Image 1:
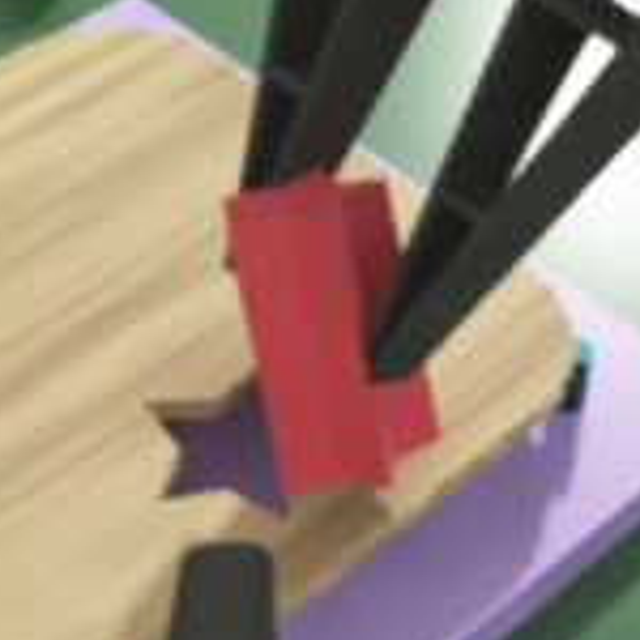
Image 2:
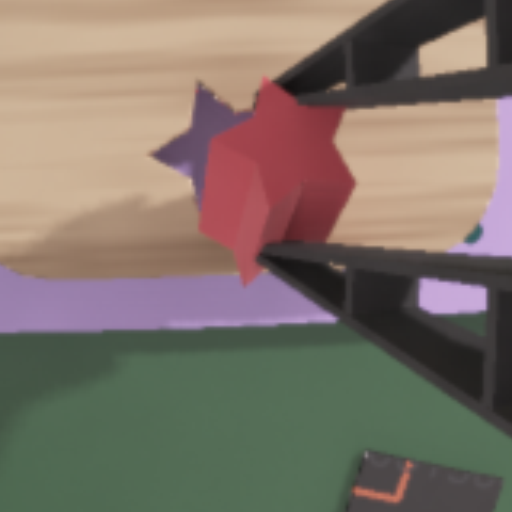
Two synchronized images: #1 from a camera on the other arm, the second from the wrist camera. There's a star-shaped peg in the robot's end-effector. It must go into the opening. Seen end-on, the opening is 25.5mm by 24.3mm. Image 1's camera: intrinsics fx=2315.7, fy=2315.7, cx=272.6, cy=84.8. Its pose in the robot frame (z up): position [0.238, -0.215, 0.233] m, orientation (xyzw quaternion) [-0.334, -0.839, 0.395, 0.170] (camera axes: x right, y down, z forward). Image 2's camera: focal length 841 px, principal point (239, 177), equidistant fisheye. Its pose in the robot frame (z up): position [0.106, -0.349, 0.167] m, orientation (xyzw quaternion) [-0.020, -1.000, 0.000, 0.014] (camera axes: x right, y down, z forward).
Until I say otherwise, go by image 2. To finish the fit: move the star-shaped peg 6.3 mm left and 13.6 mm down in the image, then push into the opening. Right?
Not yet. That move goes the wrong way. Tilt the star-shaped peg's upper end 4 degrees left and 25 degrees down in the image, pivoting on its lower end. Turn it 2 degrees counterclockwise, as seen from its upper end. Move the star-shaped peg 6.3 mm left and 13.6 mm up in the image. Then slide it straight in.
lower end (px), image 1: (354, 457)
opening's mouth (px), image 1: (239, 442)
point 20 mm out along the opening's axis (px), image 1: (241, 326)
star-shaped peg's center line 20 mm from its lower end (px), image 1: (320, 305)
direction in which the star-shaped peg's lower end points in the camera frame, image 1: [0.21, 0.93, 0.29]
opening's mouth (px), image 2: (223, 152)
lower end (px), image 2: (260, 231)
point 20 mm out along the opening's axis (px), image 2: (224, 148)
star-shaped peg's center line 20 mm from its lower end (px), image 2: (276, 182)
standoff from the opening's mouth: 4.3 mm
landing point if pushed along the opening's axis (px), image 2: (259, 230)
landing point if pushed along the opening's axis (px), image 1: (352, 481)
